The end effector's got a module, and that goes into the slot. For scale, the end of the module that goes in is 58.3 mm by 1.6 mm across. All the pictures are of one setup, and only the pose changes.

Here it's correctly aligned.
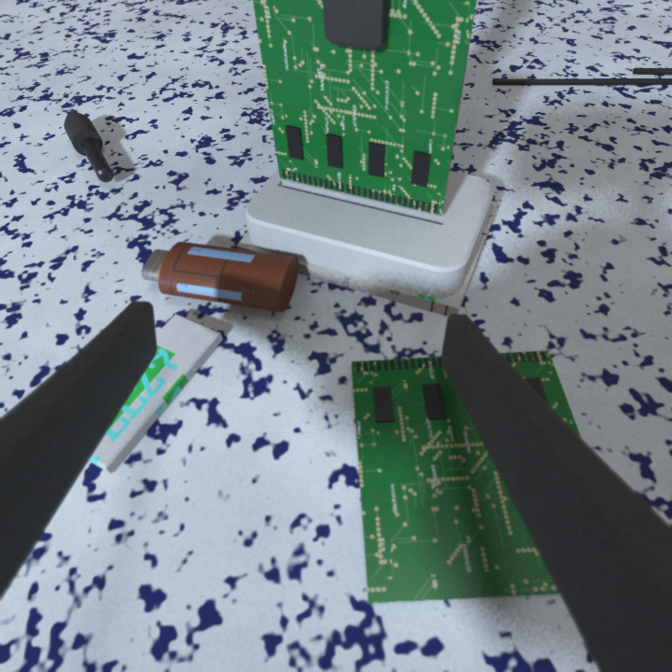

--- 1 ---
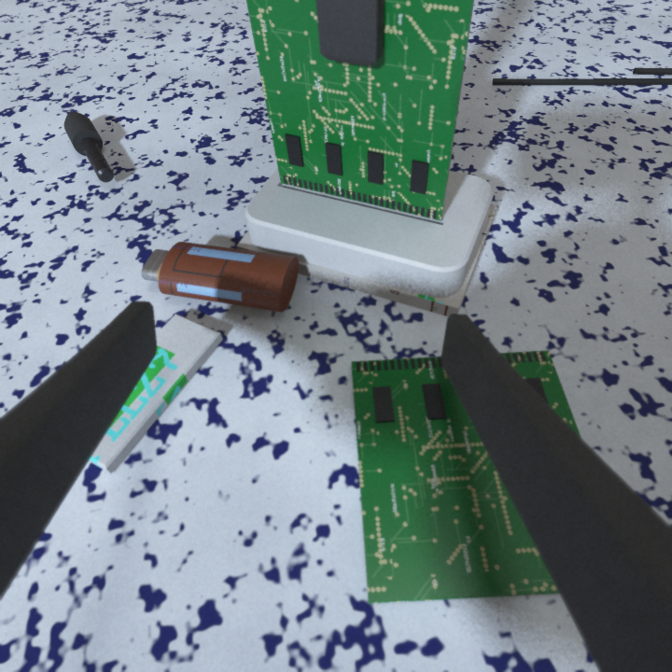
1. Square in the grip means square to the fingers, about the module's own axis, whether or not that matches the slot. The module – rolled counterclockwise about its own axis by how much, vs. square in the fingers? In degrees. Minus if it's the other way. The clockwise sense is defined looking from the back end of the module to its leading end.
0

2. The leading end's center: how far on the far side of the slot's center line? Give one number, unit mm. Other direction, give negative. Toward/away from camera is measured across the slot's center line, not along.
+0.1

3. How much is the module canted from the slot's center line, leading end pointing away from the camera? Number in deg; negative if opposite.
+3

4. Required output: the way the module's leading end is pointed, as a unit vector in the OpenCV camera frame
[0.06, 0.57, 0.82]

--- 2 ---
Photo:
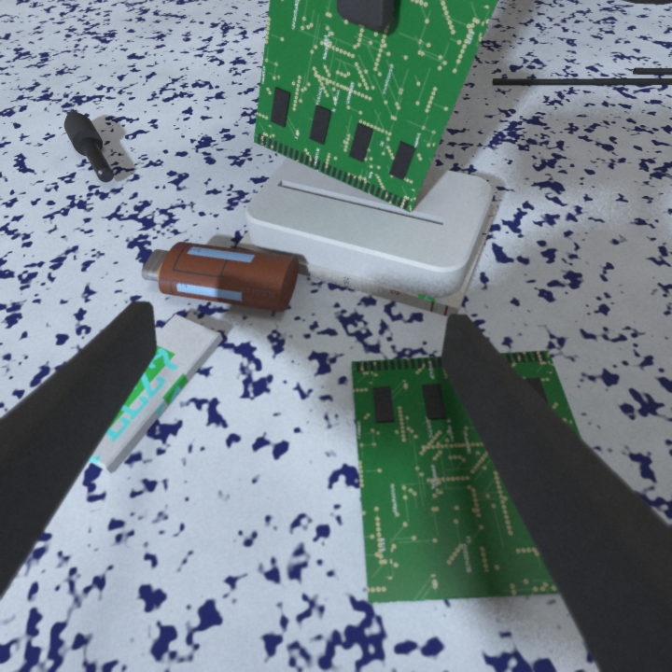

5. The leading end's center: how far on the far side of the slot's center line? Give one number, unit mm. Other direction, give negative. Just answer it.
+4.3

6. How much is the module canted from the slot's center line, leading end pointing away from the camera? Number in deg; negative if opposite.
-3

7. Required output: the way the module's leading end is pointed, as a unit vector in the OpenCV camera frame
[-0.23, 0.64, 0.73]

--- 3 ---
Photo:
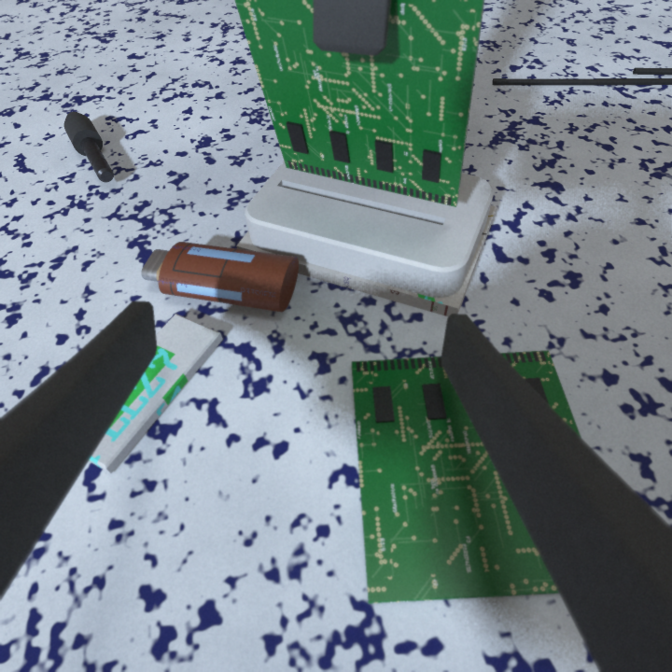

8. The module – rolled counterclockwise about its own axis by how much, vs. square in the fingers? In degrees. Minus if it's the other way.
-14

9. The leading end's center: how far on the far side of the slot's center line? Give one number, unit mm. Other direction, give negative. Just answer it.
-3.5

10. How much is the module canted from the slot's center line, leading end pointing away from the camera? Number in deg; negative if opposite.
+13

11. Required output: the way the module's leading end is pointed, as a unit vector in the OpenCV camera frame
[0.13, 0.42, 0.90]

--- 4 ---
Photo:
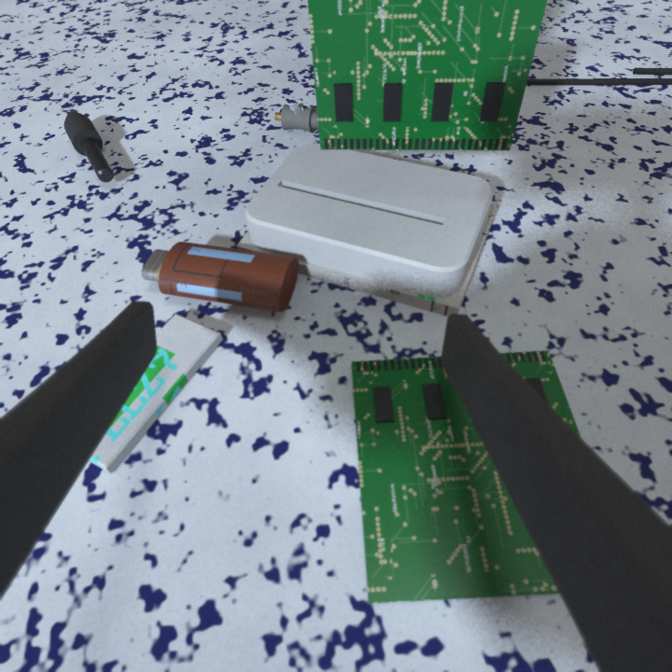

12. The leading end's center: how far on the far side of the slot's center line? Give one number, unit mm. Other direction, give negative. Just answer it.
+2.7

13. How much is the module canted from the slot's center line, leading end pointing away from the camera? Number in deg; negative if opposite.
0

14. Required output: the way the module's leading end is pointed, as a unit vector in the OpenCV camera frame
[0.05, 0.60, 0.79]
